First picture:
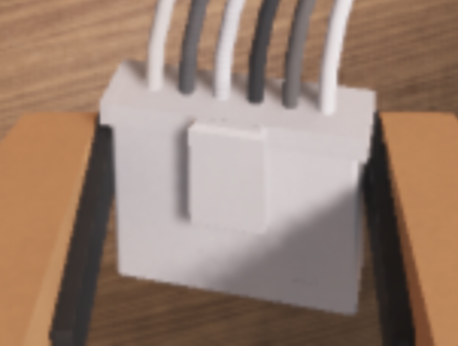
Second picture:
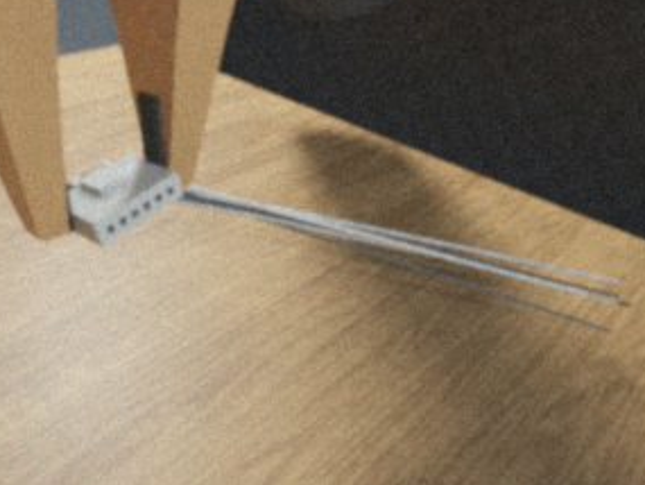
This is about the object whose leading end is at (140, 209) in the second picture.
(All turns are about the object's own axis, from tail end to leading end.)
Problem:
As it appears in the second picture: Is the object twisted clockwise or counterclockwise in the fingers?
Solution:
counterclockwise

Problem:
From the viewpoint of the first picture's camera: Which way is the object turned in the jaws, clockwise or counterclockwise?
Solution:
clockwise

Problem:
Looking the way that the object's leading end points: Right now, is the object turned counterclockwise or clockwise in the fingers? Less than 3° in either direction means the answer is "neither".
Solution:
clockwise

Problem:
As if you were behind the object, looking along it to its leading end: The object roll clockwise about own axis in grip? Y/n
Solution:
yes

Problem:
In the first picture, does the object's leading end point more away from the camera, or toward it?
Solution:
away
